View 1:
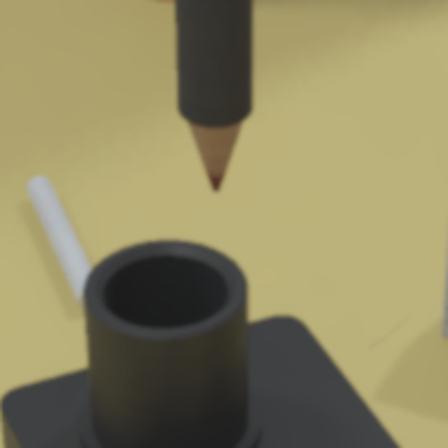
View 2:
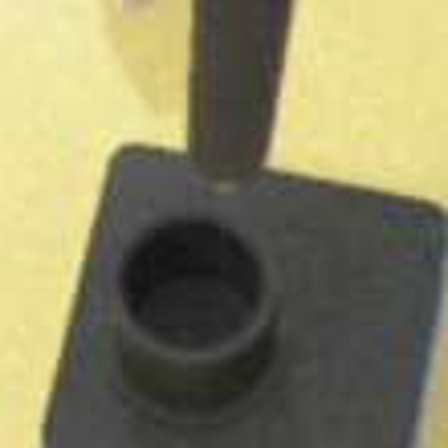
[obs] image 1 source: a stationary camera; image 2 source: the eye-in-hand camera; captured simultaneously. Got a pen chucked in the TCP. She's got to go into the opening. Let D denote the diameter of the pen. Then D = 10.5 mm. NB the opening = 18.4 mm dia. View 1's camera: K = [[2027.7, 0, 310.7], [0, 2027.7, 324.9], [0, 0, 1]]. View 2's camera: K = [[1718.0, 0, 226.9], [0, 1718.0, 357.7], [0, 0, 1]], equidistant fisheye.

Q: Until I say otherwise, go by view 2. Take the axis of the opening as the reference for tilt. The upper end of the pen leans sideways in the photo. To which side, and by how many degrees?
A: Right, 2°

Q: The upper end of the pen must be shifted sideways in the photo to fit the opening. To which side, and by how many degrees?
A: Left, 2°

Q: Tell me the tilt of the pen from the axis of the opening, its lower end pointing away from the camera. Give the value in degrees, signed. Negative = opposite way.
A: 1

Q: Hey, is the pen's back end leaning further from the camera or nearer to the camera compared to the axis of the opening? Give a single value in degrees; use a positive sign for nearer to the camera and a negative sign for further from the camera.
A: 1

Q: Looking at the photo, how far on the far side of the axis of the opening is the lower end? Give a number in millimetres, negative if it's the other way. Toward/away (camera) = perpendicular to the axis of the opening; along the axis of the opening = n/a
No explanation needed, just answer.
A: 6.4

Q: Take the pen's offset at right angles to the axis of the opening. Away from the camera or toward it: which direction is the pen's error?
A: Away from the camera.

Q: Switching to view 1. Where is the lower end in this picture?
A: (216, 190)

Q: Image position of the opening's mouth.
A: (165, 285)

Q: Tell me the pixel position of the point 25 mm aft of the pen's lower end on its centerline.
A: (214, 39)

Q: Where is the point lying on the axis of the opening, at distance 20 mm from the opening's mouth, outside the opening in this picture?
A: (161, 171)

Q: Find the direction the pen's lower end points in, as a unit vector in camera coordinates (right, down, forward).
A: [-0.02, 0.77, 0.64]

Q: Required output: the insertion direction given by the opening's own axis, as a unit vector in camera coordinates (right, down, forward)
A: [-0.01, 0.79, 0.61]

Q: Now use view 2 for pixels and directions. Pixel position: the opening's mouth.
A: (192, 279)

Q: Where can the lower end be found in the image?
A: (223, 188)

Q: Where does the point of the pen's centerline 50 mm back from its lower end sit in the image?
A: (243, 7)

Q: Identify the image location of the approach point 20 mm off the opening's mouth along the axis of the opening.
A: (191, 225)

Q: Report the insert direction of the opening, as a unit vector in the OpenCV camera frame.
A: [-0.01, 0.29, 0.96]

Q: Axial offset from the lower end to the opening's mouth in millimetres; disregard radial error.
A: 16.5 mm

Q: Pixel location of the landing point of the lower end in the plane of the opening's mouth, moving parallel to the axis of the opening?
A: (222, 234)

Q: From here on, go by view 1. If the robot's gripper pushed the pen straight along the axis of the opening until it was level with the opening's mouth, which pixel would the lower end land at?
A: (217, 283)

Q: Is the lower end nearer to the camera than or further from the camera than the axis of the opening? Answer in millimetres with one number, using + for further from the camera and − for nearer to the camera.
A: 0.3
